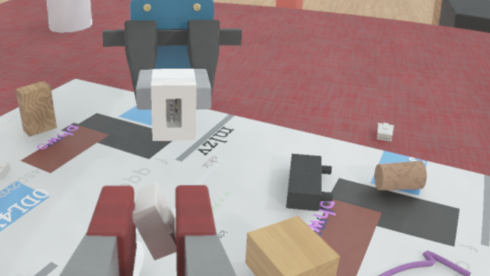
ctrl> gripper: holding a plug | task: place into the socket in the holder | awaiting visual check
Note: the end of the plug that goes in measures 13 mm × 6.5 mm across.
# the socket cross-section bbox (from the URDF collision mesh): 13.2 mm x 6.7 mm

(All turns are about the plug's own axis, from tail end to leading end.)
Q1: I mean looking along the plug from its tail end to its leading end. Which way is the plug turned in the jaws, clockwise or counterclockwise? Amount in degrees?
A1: 24 deg counterclockwise
